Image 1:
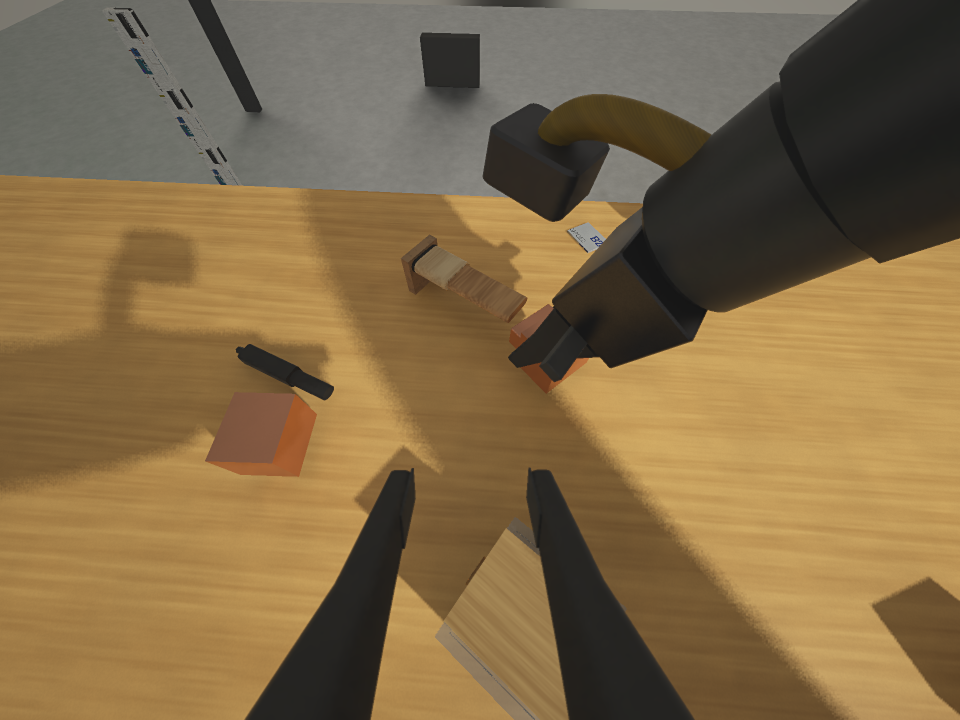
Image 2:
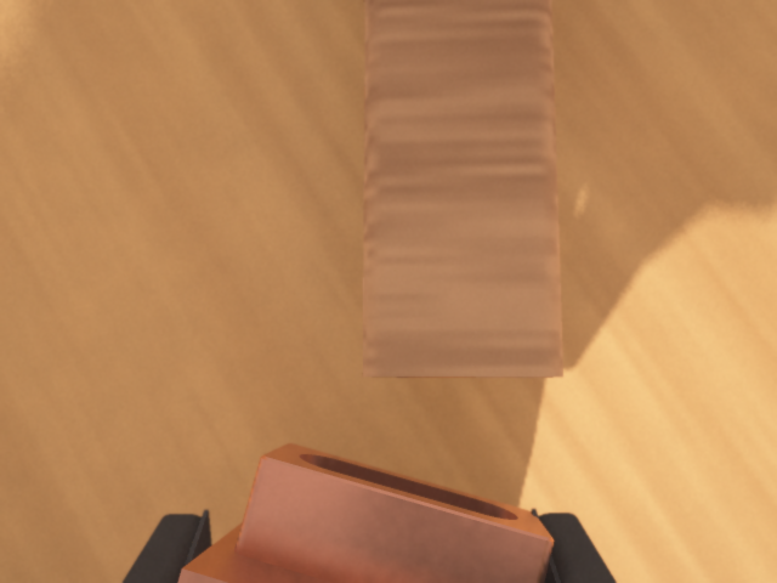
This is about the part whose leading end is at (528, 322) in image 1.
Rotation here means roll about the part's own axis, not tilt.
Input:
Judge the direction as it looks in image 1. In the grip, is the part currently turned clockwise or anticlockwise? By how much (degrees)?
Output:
5° anticlockwise
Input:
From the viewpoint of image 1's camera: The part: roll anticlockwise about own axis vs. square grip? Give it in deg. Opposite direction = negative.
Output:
+5
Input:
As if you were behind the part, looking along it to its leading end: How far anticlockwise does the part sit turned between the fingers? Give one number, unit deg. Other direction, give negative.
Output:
+5
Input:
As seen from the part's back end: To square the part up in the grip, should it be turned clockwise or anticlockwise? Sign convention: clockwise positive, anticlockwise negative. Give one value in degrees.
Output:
+5
